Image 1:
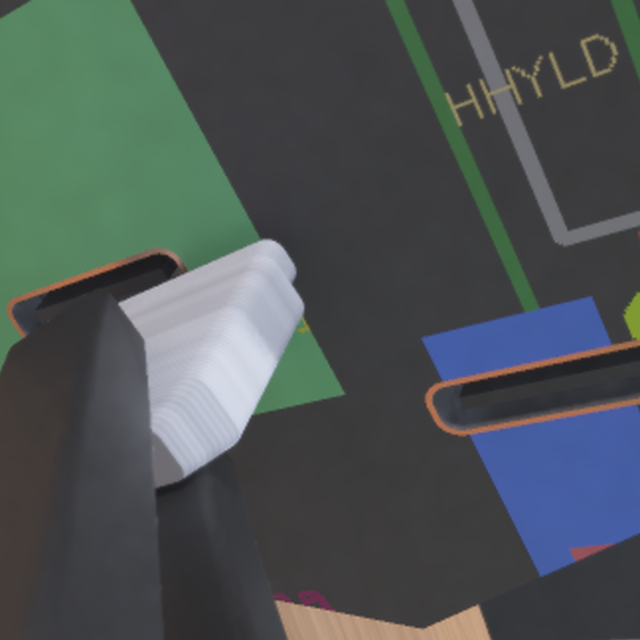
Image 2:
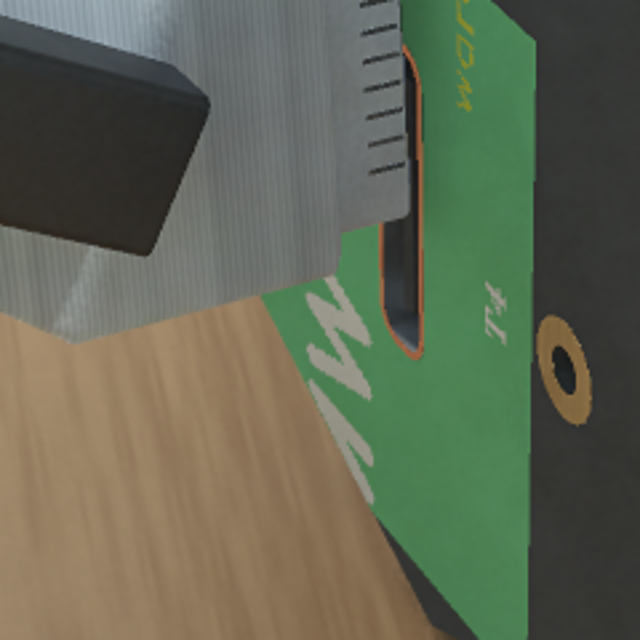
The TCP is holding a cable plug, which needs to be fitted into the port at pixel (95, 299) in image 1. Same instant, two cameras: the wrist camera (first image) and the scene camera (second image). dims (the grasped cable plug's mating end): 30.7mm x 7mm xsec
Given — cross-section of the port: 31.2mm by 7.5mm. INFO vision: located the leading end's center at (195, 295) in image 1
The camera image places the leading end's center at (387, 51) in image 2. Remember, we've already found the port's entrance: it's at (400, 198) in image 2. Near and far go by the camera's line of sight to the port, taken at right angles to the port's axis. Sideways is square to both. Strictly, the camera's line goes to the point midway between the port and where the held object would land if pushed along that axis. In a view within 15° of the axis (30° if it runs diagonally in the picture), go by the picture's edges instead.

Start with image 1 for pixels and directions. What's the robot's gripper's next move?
Roll the cable plug 5° clockwise, as seen from its rear end. Move the cable plug 11 mm left and 13 mm to the far side. Then push it straight in.
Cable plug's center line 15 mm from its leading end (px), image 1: (154, 359)
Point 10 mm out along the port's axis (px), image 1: (67, 339)
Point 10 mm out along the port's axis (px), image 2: (300, 225)
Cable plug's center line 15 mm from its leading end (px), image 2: (230, 89)
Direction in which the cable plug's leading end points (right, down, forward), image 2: [0.87, -0.28, 0.39]
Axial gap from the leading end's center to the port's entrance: 3 mm
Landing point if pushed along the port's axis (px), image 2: (413, 45)
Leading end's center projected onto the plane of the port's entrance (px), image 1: (201, 285)
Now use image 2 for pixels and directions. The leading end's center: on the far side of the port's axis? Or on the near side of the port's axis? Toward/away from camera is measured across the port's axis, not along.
Near side
